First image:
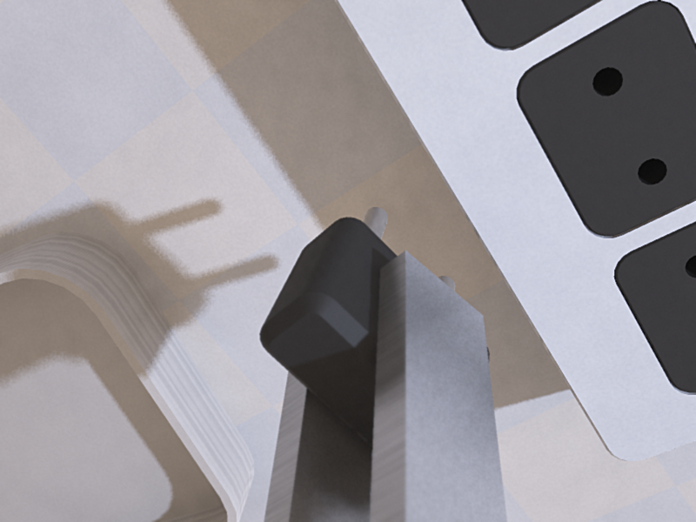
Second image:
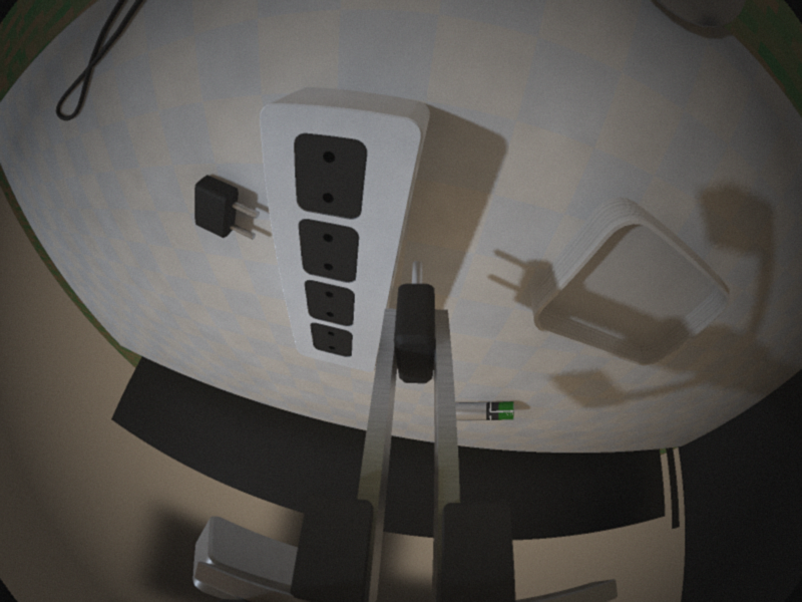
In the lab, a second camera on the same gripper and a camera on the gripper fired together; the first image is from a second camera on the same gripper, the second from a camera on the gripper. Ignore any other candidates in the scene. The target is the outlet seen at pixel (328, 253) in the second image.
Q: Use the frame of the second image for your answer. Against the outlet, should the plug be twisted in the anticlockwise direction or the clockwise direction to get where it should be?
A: clockwise
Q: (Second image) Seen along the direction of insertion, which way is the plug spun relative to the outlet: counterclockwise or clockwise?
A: It's spun counterclockwise.
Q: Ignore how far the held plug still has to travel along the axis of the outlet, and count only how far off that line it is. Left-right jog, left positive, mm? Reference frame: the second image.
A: 44.4 mm
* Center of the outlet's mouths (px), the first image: (630, 127)
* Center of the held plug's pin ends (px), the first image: (411, 250)
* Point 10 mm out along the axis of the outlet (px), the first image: (643, 145)
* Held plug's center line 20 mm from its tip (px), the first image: (395, 306)
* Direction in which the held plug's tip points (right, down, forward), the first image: [0.20, -0.49, 0.85]
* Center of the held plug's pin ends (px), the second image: (417, 278)
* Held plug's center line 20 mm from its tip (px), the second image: (416, 312)
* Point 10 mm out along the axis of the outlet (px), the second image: (321, 266)
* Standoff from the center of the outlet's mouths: 3.8 mm
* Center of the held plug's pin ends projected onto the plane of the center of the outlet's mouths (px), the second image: (418, 272)
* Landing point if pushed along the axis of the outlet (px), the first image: (411, 242)
